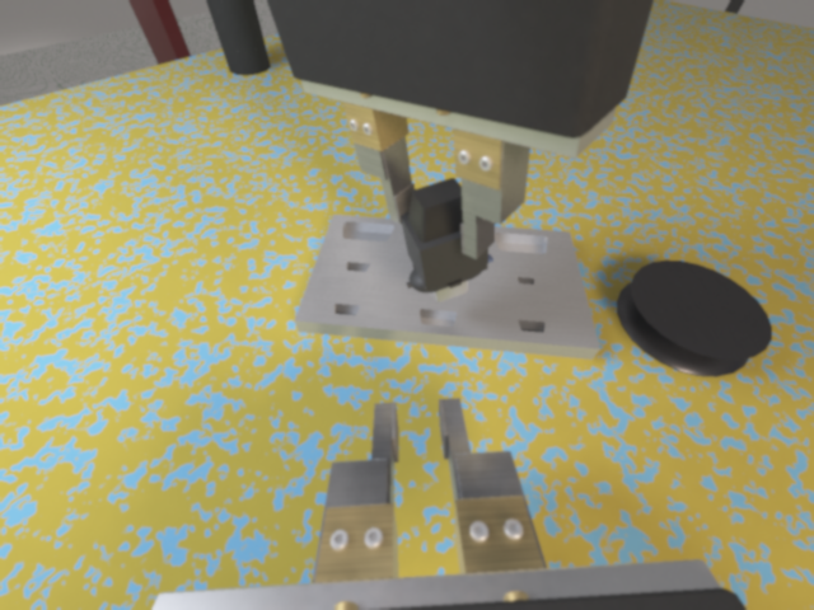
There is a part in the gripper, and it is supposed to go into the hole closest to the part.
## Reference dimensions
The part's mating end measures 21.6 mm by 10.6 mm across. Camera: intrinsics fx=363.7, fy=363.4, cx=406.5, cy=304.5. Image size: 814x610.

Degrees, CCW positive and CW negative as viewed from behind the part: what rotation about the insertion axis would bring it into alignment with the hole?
-24°
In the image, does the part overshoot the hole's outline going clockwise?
No.
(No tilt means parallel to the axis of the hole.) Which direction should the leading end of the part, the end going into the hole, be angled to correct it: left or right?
left
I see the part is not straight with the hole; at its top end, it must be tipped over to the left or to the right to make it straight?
It must be tipped to the right.
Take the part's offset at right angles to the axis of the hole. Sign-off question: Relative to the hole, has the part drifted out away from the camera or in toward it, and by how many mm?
Out away from the camera, 2.9 mm
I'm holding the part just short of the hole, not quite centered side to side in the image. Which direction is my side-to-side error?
Rightward.
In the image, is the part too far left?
No
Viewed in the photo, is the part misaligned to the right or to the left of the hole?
Right
